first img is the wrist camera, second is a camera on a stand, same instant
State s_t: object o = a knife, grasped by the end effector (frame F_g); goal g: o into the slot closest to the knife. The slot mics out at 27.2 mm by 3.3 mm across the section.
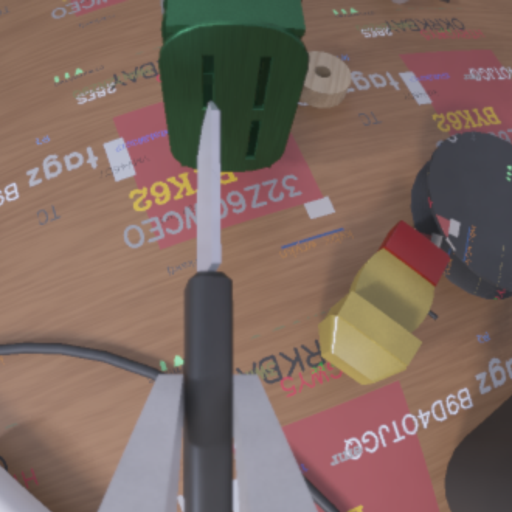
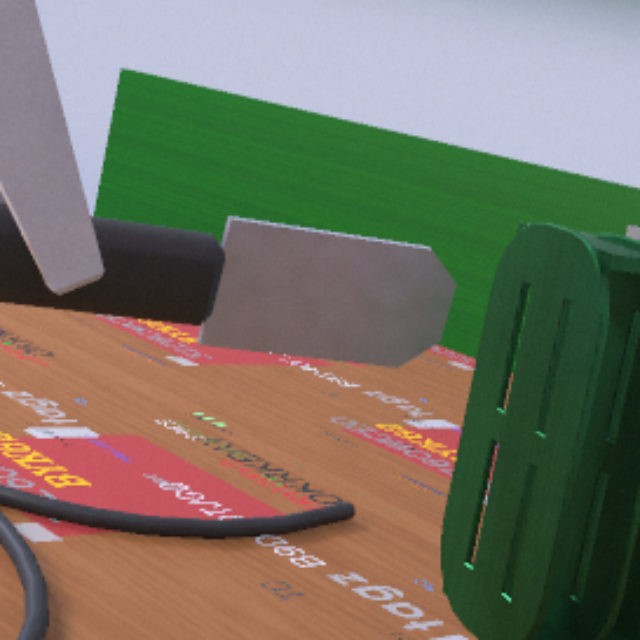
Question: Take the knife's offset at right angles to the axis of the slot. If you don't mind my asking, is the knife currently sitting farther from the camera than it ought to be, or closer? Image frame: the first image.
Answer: closer
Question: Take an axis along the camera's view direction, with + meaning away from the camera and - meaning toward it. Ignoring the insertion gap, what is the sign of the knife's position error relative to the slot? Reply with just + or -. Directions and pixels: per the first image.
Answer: -
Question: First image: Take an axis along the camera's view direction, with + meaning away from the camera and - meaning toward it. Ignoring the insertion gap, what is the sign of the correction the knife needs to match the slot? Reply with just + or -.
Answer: +
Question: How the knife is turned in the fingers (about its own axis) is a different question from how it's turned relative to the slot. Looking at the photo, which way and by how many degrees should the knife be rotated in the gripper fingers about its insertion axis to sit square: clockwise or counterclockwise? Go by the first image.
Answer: counterclockwise, 9°
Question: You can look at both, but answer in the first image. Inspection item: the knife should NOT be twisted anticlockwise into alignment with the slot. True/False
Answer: False
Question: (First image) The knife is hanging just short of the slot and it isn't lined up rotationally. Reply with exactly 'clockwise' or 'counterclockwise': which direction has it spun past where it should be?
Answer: clockwise
